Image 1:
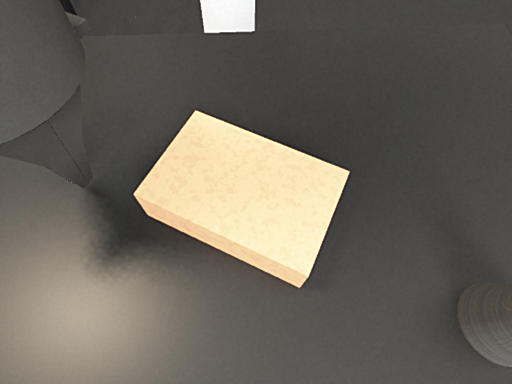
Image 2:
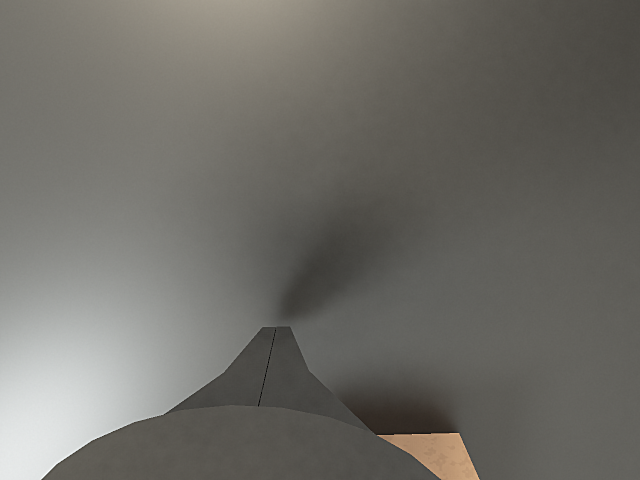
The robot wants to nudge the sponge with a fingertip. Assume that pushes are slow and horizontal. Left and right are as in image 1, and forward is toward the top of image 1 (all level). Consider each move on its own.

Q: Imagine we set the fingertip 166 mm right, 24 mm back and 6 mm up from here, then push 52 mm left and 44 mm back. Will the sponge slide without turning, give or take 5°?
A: No.

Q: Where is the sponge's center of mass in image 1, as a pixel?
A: [244, 194]

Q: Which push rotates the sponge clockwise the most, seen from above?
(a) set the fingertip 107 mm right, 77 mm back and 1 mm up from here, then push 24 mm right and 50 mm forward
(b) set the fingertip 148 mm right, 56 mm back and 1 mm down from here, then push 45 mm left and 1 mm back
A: (b)

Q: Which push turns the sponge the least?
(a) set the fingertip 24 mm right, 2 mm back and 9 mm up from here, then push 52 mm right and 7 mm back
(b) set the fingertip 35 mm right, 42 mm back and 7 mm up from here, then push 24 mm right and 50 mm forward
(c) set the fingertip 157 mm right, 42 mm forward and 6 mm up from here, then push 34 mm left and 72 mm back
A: (a)
